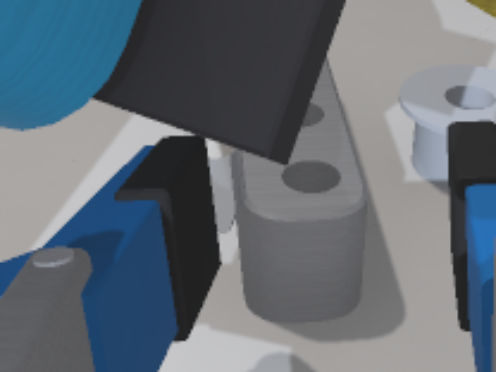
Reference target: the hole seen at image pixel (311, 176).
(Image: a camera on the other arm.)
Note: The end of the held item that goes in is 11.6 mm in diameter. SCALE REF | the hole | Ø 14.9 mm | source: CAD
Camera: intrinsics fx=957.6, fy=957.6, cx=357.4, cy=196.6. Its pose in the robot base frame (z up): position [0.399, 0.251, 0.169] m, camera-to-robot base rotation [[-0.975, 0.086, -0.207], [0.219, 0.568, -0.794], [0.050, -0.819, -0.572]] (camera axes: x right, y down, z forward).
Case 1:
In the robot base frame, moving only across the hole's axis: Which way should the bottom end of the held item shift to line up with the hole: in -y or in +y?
-y

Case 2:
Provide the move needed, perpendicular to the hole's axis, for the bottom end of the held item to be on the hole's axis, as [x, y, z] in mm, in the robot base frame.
[-24.1, -19.3, 0.0]

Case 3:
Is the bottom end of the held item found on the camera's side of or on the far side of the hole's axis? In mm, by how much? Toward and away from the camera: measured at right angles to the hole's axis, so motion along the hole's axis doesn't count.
23 mm to the camera's side

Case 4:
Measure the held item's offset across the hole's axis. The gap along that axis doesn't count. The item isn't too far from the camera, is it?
No, it isn't.

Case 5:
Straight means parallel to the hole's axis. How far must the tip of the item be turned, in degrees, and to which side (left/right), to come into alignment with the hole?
3 degrees, left

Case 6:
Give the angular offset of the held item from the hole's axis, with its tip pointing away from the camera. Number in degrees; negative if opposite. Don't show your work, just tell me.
5

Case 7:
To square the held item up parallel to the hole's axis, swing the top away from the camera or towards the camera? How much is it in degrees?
5° away

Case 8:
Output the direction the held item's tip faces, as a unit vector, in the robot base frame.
[-0.06, -0.08, -0.99]

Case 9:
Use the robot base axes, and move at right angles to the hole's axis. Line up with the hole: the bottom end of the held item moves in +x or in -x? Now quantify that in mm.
24 mm -x
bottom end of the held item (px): [223, 230]
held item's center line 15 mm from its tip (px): [218, 179]
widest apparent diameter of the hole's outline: 59 px
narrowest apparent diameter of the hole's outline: 33 px
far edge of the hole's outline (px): [310, 160]
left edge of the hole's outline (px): [281, 176]
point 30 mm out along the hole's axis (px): [314, 70]
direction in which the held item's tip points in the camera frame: [-0.01, 0.76, 0.65]
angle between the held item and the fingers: 45°
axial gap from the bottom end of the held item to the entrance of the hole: 0 mm
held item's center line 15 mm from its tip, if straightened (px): [221, 176]
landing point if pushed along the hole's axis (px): [223, 230]
